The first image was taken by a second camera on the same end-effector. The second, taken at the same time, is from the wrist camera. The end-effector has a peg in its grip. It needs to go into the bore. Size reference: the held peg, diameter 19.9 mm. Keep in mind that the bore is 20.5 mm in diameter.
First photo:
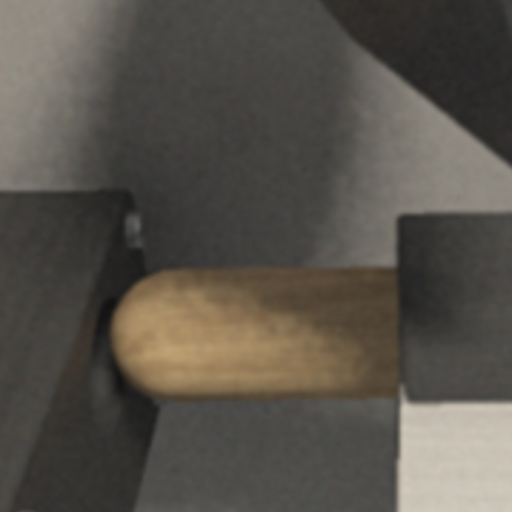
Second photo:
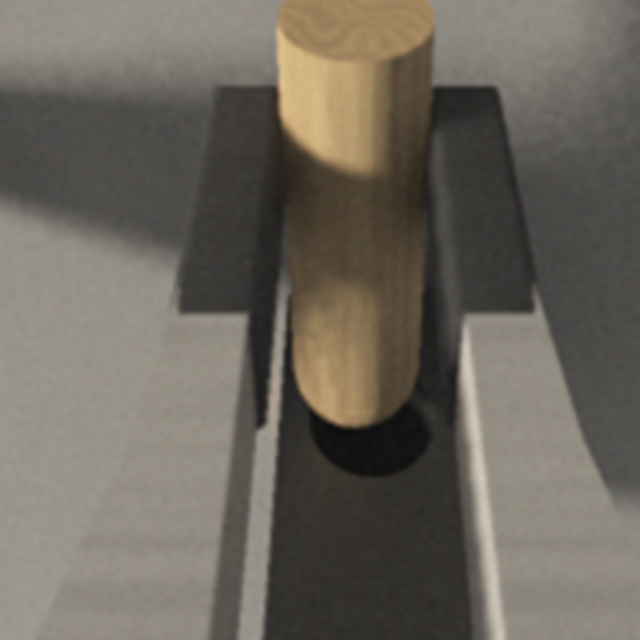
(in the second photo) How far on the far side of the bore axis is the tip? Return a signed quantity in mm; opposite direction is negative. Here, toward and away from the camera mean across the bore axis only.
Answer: 3.6

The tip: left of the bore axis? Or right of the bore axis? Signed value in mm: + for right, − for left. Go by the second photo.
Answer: -2.6

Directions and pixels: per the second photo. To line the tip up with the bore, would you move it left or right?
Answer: right

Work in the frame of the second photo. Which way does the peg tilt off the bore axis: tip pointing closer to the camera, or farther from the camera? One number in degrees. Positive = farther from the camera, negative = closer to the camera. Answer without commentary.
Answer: -1

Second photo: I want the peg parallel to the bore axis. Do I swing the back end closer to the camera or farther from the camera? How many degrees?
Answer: closer, 1°
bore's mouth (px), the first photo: [109, 365]
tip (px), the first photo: [113, 336]
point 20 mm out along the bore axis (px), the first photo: [243, 364]
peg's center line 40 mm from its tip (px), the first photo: [378, 331]
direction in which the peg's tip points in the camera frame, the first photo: [-1.00, 0.02, -0.01]
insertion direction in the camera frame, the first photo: [-1.00, 0.01, 0.00]
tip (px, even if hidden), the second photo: [356, 397]
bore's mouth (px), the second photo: [372, 417]
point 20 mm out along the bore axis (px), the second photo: [373, 336]
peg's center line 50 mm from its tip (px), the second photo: [356, 167]
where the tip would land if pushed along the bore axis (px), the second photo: [356, 397]
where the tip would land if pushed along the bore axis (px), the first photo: [112, 336]
